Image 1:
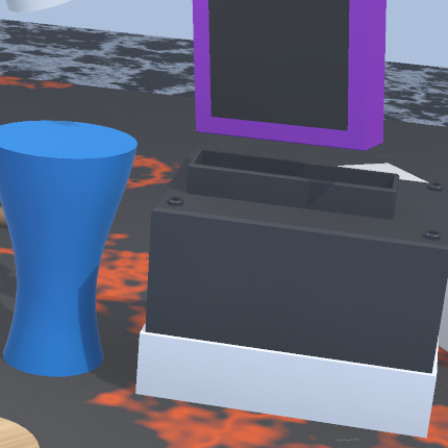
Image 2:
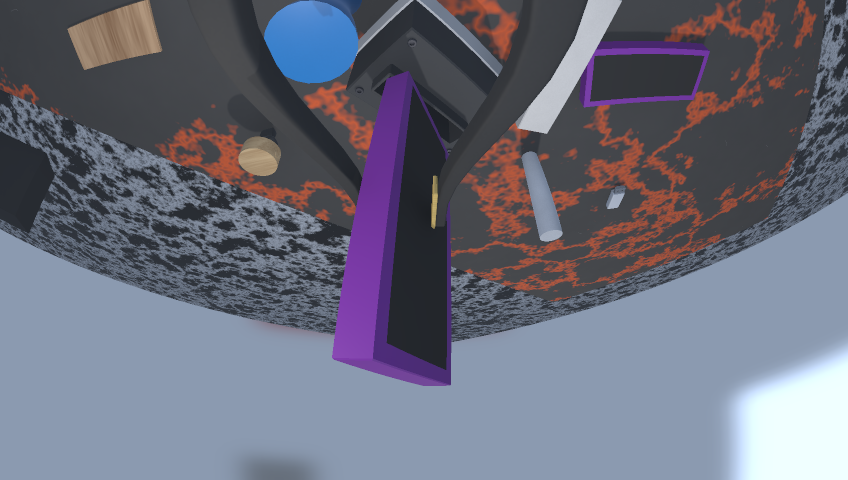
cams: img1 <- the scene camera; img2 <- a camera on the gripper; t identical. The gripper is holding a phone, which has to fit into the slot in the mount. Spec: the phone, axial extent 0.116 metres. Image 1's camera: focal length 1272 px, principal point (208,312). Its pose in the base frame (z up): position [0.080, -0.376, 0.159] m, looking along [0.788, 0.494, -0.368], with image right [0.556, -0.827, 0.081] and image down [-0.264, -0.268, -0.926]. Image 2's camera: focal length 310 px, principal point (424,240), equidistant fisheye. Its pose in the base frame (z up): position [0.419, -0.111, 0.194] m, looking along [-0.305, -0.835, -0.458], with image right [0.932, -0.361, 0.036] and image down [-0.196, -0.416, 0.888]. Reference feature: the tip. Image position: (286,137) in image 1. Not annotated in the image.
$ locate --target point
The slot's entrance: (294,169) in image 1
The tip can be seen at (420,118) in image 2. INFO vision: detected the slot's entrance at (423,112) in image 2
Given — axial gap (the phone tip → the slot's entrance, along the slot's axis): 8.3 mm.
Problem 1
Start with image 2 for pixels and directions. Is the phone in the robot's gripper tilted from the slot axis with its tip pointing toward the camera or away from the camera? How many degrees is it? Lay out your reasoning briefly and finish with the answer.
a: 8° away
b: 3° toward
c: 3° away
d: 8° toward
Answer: Tip at (420,118)
50 mm back along its center line: (415,195)
If it were straight, that would be at (418,205)
The difference has a component of 8.9 px toward the camera
At about 1.34 px/mm, that's 8.9 / 1.34 = 6.6 mm
Its back end leans asin(6.6 / 50) = 8° that way, so its tip points away from the camera
=> a

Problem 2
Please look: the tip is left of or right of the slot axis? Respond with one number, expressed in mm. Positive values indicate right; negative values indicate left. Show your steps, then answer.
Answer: Tip at (420,118), slot at (423,112)
Gap along the axis ≈ 8.3 mm
Pushed straight in, it lands at (421,108)
Its miss has a component of 2.3 px left
Scale that way ≈ 1.95 px/mm
Offset = 2.3 / 1.95 = 1.2 mm
=> -1.2

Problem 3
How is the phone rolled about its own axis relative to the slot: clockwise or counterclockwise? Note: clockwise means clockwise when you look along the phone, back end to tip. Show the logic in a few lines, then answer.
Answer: Across its tip, its midline runs from (410,121) to (430,115)
Matched to the slot, that would run from (413,124) to (428,112)
So it's rolled about 23° clockwise
=> Clockwise

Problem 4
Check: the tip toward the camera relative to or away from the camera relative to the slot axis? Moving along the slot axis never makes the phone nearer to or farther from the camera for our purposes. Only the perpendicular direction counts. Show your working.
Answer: Image 2: tip at (420,118), slot at (423,112)
Image 1: tip at (286,137), slot at (294,169)
Let g be the gap along the axis, d the offset away from image 2's camera, and s the offset to the right in image 2
s ≈ -1.2 mm
In image 2 it looks 3.1 mm out along the axis: 0.67 g + 0.74 d = 3.1
In image 1 it looks 8.4 mm out along the axis: 0.95 g - 0.25 d + 0.2 s = 8.4
Solving: g = 8.2 mm, d = -3.3 mm
=> Toward

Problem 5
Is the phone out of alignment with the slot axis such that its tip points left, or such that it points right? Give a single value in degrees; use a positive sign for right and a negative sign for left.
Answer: +1

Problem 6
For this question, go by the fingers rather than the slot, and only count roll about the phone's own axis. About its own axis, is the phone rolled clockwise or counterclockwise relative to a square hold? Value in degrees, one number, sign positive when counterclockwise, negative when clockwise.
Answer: +22
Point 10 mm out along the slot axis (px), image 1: (298,134)
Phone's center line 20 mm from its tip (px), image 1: (286,65)
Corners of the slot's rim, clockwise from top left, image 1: (201,150), (394,174), (392,188), (193,163)
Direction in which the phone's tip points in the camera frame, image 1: [0.02, 0.94, 0.34]
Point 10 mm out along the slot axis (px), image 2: (422,126)
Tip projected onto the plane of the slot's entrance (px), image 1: (284,165)

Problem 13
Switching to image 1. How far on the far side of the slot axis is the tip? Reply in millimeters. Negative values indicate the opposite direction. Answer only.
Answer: +1.9
